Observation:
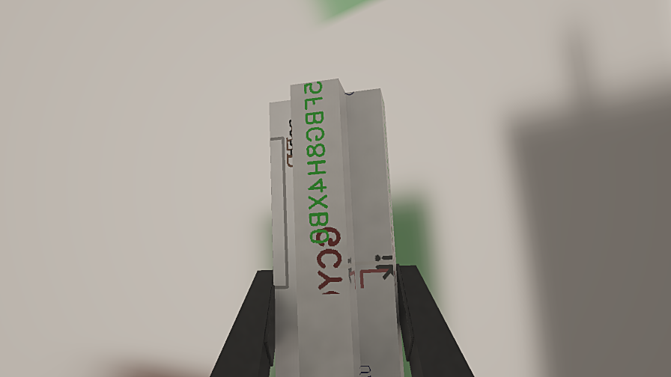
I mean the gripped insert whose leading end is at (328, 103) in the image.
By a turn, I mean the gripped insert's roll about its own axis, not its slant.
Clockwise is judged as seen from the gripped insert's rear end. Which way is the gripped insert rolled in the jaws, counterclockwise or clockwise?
counterclockwise
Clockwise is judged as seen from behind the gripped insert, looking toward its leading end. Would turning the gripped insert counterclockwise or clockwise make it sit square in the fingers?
clockwise
